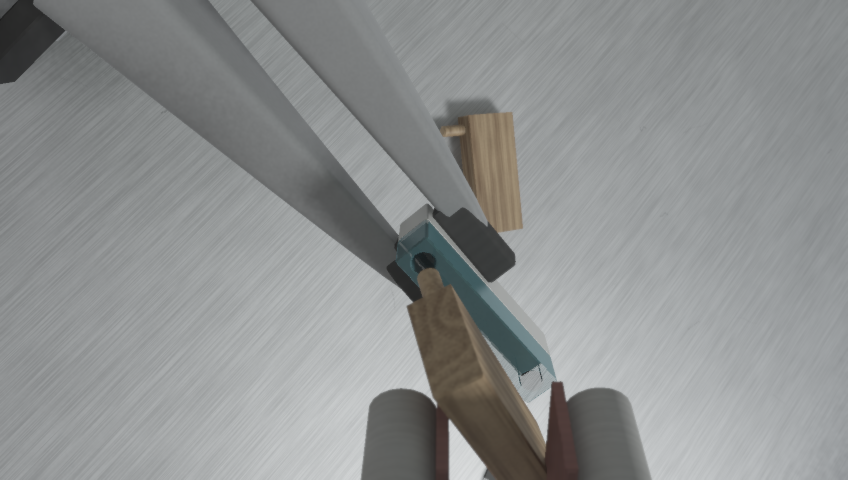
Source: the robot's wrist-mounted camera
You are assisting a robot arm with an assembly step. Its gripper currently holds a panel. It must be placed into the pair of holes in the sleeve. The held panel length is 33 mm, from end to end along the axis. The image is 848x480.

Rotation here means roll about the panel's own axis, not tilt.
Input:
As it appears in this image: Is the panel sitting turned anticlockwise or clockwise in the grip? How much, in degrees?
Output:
anticlockwise, 23°
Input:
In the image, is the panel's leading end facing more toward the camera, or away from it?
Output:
away
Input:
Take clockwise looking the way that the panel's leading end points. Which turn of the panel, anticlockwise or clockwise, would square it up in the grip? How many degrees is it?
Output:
clockwise, 23°
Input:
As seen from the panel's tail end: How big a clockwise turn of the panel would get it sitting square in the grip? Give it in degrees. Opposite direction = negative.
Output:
23
